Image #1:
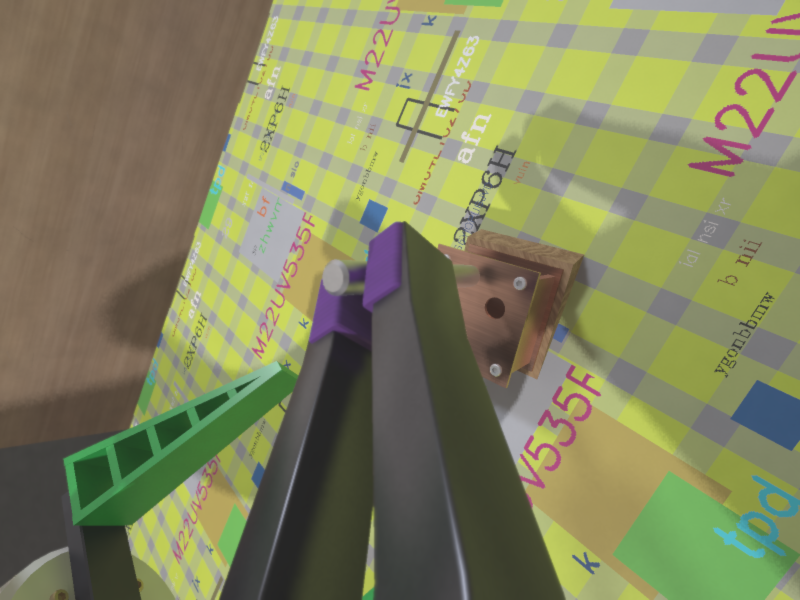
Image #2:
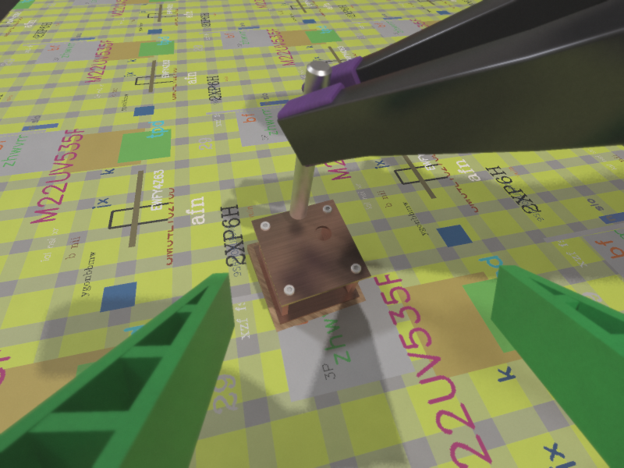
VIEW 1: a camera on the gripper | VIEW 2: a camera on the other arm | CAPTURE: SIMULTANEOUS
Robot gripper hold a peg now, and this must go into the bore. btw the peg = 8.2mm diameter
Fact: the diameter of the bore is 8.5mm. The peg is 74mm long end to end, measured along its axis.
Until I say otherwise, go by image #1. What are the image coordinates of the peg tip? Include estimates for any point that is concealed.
[470, 275]
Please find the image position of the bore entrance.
[494, 308]
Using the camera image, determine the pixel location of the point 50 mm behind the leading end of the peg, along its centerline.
[393, 277]
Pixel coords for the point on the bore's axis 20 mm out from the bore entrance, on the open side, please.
[468, 315]
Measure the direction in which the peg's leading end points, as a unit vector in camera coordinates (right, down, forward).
[0.57, -0.06, 0.82]
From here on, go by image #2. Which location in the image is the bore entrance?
[323, 233]
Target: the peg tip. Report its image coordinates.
[297, 214]
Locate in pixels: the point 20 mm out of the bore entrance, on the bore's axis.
[328, 209]
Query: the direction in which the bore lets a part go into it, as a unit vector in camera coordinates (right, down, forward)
[-0.09, 0.51, 0.86]
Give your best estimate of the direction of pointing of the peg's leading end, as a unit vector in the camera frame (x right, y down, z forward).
[-0.12, 0.58, 0.80]
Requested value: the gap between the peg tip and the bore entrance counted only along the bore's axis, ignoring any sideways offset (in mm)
6.5 mm
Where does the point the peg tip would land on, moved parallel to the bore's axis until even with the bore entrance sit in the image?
[297, 221]
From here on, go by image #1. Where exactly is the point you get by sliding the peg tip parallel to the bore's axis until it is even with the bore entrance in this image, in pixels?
[478, 274]
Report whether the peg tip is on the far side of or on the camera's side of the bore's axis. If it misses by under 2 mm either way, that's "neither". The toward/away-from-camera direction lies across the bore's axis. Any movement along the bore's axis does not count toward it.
Far side
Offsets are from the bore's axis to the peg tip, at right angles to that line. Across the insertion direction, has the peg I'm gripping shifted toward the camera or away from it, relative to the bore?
It has shifted away from the camera.
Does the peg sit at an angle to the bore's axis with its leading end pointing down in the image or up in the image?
Down
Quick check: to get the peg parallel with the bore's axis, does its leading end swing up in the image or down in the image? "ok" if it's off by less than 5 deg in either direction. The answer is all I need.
ok
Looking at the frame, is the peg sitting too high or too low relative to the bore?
Too high
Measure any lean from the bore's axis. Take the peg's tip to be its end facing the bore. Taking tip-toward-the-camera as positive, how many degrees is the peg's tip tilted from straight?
-5 degrees
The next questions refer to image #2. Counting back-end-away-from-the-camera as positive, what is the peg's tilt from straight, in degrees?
6 degrees
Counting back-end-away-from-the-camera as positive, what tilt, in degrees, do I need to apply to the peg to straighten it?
-6 degrees
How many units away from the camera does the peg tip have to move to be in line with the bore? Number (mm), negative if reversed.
-4.3
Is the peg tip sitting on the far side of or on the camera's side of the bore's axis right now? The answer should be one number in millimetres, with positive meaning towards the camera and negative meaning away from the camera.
-4.3
